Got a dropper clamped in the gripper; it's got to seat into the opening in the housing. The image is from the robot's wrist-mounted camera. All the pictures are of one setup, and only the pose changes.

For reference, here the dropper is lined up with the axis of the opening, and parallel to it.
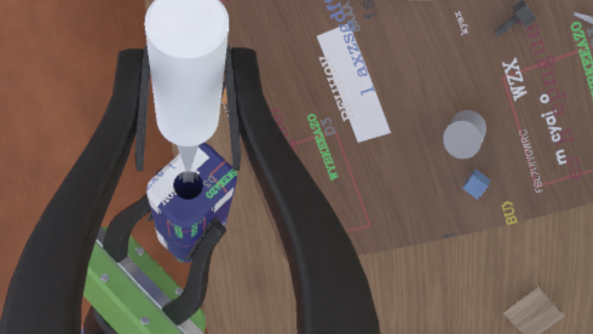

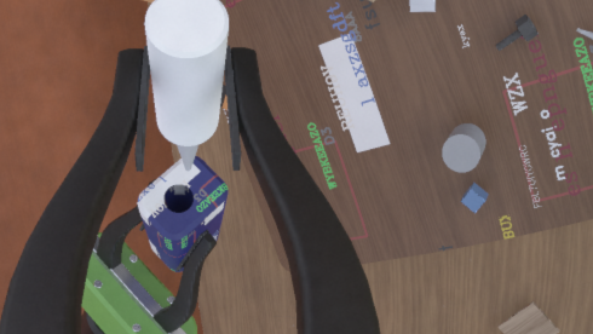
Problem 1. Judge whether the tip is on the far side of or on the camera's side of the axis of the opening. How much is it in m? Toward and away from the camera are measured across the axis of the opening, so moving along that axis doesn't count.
Far side, 0.0046 m
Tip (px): (188, 168)

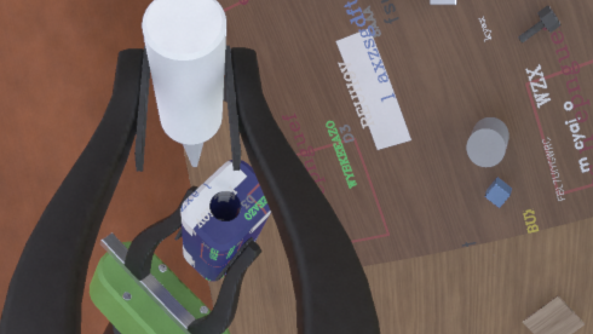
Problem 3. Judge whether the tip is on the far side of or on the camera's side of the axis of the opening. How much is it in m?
Far side, 0.0118 m
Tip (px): (194, 164)

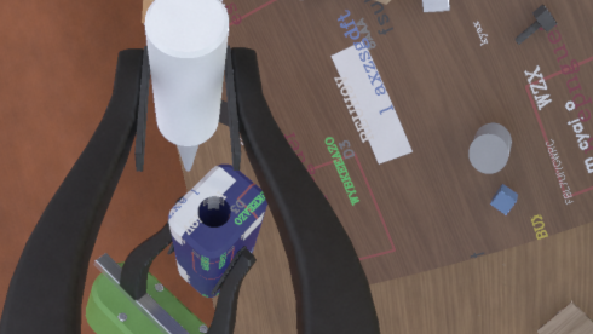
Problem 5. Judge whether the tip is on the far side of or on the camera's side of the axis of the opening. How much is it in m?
Far side, 0.0157 m
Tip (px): (188, 168)

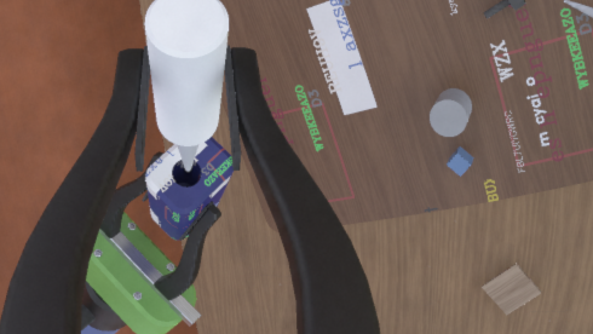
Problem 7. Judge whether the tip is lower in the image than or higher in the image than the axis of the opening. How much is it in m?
Lower, 0.0041 m
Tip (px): (188, 168)
